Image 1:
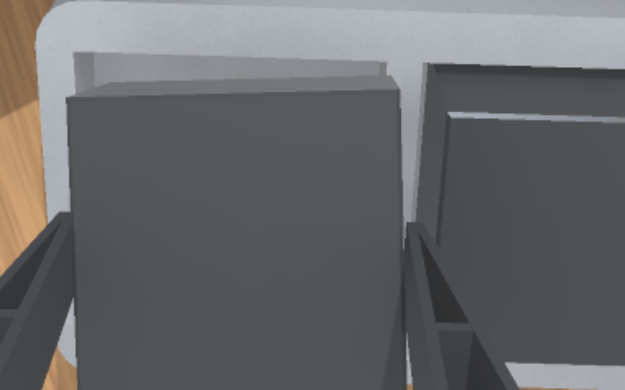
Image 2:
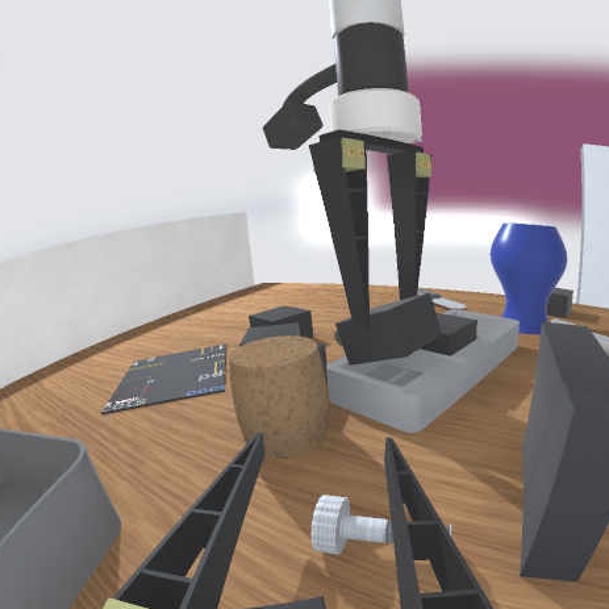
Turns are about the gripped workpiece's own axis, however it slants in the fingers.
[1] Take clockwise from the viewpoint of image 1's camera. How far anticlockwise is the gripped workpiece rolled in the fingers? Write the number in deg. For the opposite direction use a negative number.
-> 3
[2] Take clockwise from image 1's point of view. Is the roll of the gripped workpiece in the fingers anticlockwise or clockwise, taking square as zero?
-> anticlockwise
